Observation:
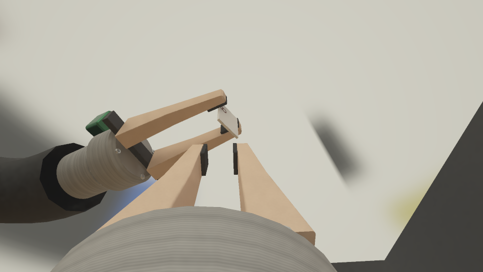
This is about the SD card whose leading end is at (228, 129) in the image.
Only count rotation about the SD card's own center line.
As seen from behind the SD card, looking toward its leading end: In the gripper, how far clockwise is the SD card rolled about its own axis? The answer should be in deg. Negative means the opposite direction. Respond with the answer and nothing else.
16

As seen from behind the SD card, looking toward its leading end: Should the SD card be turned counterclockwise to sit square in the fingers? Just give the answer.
yes

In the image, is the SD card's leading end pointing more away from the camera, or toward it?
toward

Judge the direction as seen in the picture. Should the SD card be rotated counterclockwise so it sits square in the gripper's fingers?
no
